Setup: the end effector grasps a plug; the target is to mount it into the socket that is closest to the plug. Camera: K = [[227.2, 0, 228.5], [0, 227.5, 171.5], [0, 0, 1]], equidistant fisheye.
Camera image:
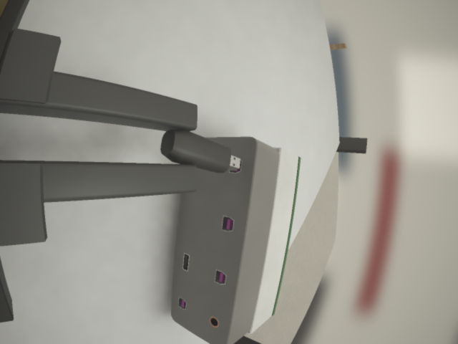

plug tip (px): (235, 163)
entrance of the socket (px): (235, 165)
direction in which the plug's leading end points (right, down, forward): [0.61, 0.16, 0.77]
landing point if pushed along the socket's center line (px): (241, 165)
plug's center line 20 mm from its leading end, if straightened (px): (213, 158)
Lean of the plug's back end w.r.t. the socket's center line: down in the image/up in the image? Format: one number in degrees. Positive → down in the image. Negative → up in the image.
-2.1
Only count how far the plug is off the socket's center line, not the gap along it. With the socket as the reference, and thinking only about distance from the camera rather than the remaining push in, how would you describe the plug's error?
Closer to the camera than the target
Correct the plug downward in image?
Yes
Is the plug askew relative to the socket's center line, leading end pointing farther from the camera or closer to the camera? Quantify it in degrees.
3.3 degrees closer
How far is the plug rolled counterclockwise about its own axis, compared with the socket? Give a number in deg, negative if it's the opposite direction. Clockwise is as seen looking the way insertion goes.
4.2
